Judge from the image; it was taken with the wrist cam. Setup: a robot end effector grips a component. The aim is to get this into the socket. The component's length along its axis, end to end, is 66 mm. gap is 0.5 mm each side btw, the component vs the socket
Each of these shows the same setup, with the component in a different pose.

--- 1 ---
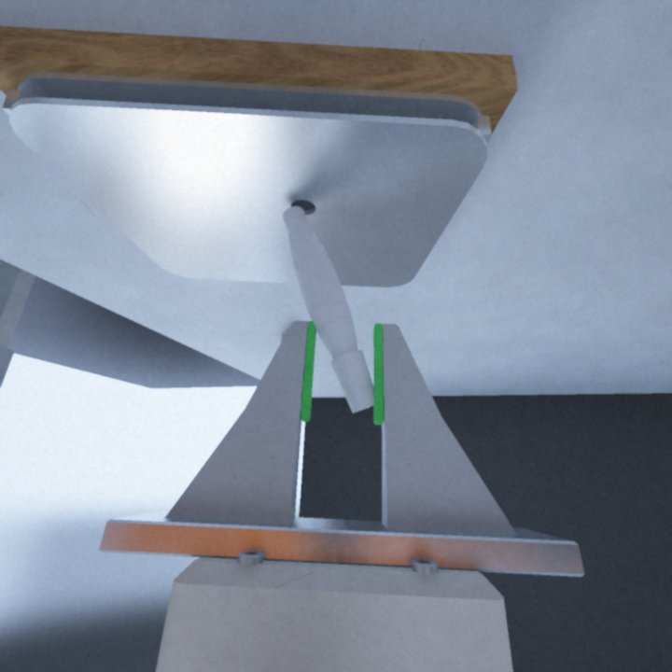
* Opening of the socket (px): (303, 207)
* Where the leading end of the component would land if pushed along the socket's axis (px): (293, 206)
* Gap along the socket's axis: 2.5 mm

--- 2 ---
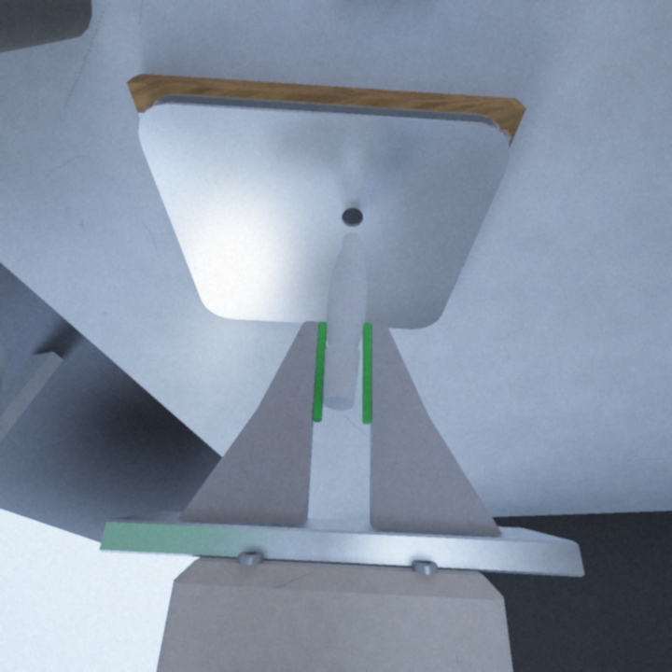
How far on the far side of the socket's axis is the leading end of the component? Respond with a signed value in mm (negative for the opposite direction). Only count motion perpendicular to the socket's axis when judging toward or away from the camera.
2.5
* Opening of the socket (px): (352, 217)
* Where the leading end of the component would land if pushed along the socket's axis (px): (352, 223)
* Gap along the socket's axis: 10.7 mm

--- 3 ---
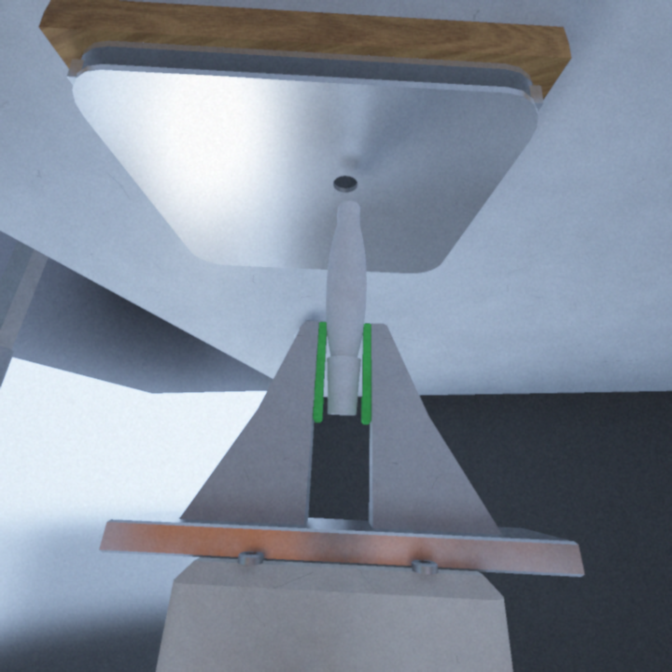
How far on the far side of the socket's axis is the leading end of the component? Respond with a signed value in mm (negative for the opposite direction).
0.1
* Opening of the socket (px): (345, 184)
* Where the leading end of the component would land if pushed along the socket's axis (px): (349, 184)
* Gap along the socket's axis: 8.6 mm

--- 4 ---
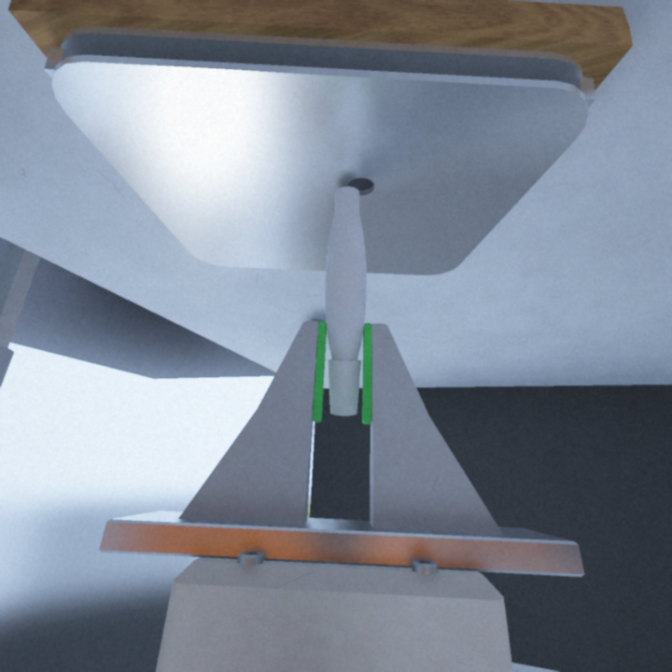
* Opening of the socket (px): (361, 187)
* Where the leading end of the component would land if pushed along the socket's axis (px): (347, 186)
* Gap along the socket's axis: 1.7 mm

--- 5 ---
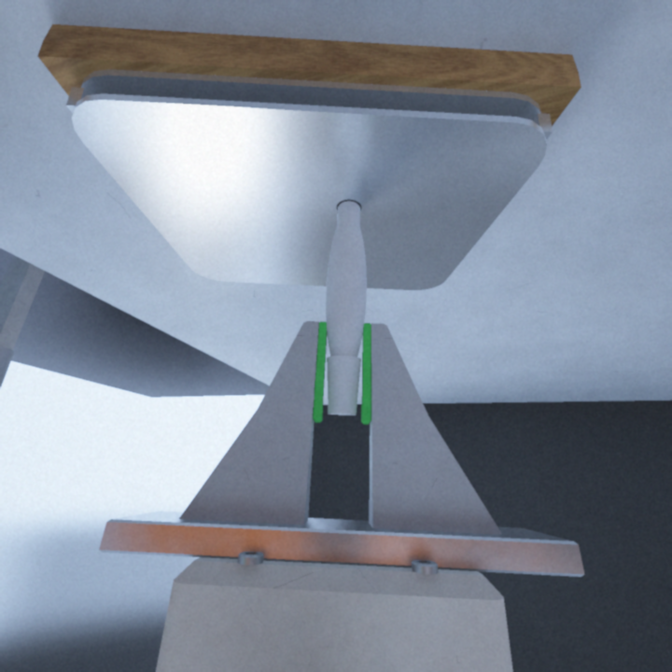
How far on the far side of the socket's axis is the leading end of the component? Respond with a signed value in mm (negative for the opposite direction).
0.0
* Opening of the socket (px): (349, 207)
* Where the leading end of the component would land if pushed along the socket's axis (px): (349, 207)
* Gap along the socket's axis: 0.1 mm

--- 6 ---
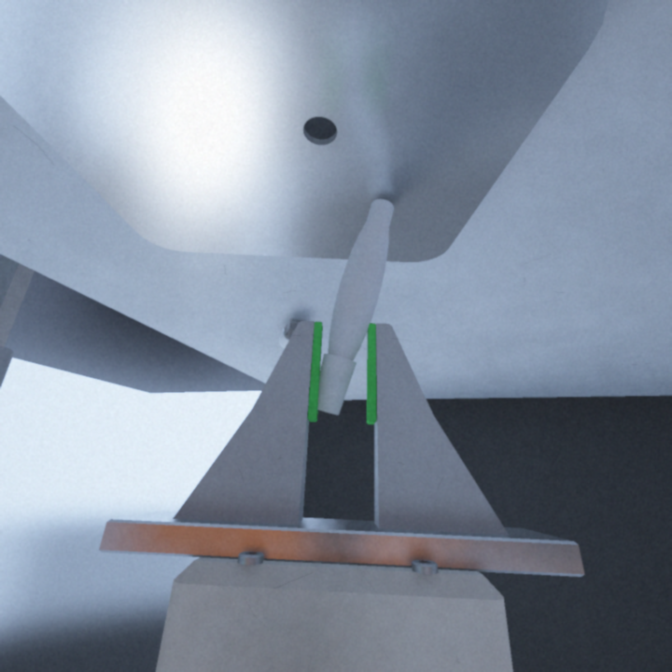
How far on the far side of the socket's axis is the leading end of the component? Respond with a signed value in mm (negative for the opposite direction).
26.9
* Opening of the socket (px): (320, 131)
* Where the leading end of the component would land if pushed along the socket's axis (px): (382, 203)
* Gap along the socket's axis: 1.0 mm

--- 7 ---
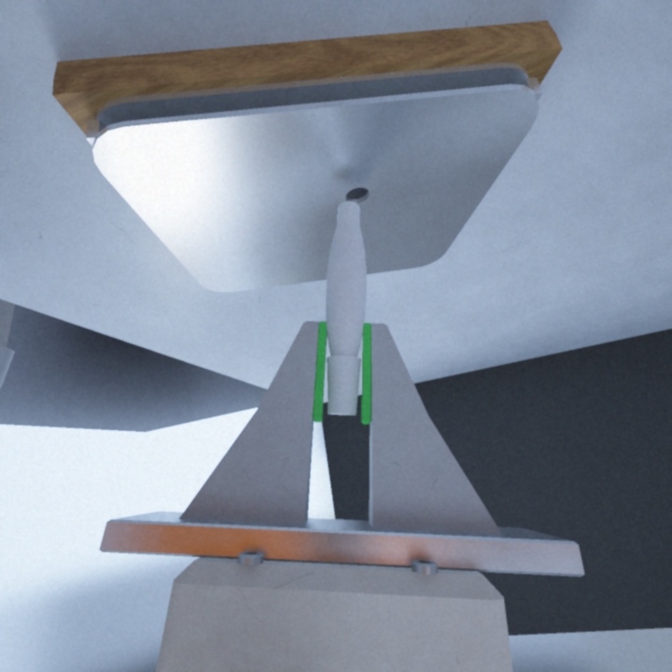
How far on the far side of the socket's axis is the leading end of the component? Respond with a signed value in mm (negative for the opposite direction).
-4.1
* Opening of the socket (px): (357, 195)
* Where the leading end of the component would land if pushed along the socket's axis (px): (345, 190)
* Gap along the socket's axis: 6.7 mm

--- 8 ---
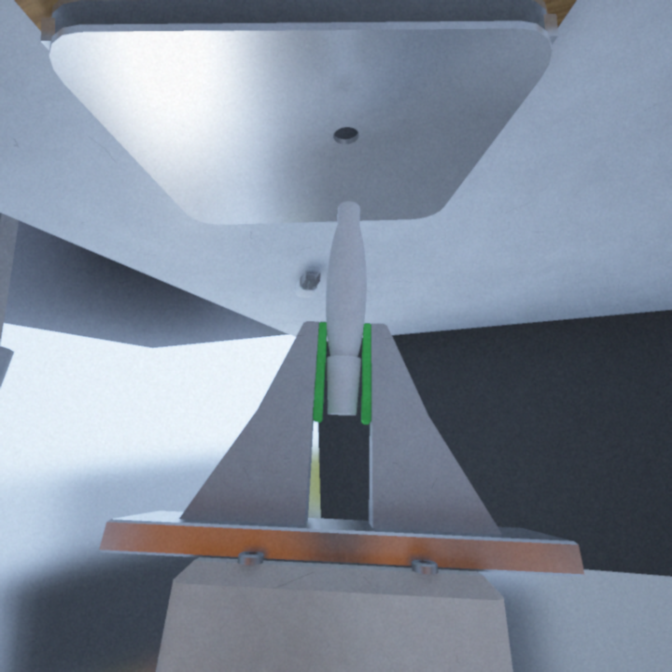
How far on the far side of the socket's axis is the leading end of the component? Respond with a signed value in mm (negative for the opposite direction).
4.9
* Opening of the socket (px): (346, 136)
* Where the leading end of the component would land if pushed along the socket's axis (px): (346, 146)
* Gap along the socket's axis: 21.2 mm
